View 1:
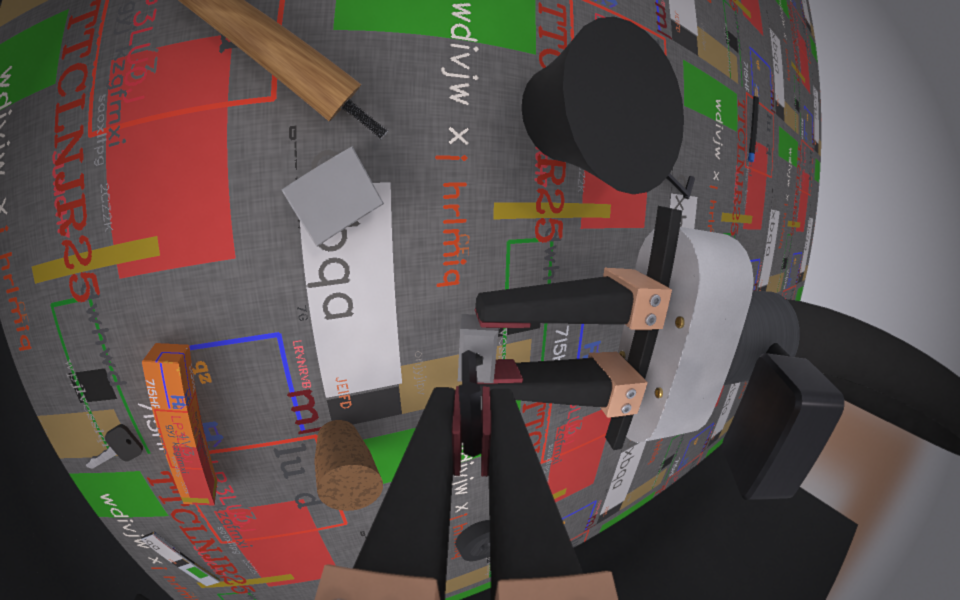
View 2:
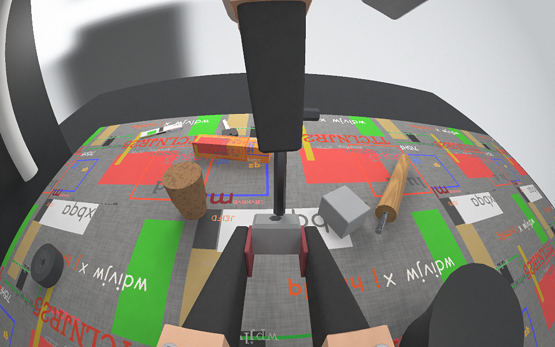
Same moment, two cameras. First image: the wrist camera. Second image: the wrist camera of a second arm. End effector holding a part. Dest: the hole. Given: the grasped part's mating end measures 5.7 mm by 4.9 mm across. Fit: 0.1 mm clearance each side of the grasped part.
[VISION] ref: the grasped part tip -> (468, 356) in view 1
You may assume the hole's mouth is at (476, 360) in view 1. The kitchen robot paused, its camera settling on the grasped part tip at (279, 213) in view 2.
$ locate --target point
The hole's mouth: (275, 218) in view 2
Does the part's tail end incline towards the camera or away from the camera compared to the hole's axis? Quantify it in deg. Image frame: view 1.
1° towards
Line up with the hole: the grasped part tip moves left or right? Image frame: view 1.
right
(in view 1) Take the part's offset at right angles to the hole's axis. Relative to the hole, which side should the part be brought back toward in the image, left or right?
Right
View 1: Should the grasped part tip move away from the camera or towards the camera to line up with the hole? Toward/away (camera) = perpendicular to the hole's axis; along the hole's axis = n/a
away
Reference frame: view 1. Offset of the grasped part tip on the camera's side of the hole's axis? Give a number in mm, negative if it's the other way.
2
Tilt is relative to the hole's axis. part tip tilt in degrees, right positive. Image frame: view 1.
-2
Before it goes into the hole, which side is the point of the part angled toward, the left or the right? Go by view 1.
It's angled toward the left.
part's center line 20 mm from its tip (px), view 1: (469, 385)
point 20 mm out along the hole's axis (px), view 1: (476, 390)
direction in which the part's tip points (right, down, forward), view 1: [-0.05, -0.32, 0.94]
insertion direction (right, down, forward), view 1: [-0.01, -0.33, 0.94]
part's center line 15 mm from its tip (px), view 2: (279, 184)
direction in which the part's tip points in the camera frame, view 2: [-0.01, 0.96, 0.29]
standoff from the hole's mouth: 1 mm
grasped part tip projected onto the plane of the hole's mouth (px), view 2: (279, 215)
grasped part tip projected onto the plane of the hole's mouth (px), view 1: (468, 355)
